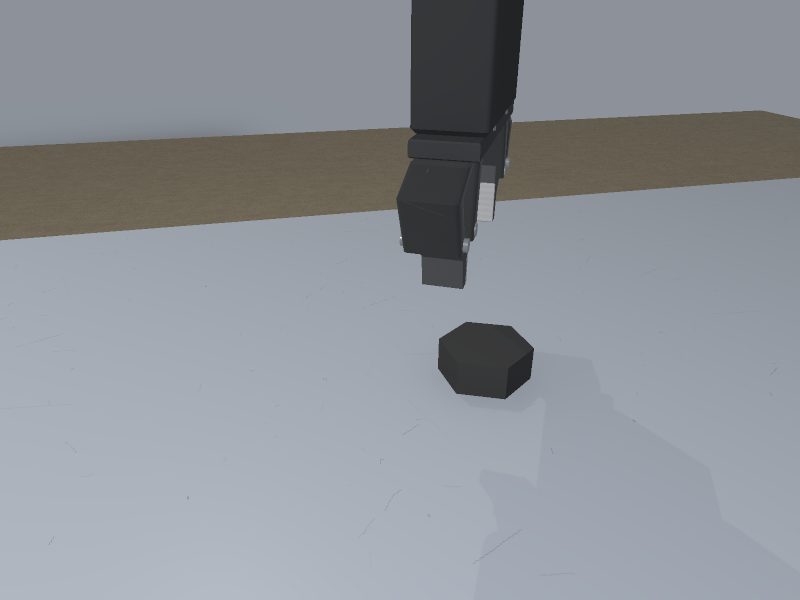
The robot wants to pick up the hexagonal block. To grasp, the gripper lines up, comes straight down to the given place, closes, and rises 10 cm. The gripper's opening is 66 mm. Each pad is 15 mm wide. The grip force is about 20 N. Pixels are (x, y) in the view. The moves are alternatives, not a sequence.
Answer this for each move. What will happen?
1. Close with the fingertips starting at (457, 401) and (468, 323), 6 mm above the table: It's held firmly, and lifts cleanly.
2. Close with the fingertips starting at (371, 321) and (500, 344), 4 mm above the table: A finger hits the hexagonal block on the way in.
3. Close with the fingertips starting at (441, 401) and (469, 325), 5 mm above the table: It's held firmly, and lifts cleanly.
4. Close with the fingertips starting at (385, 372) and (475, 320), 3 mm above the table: The fingers miss it, and close on air.
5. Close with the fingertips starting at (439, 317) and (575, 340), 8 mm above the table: The fingers miss it, and close on air.
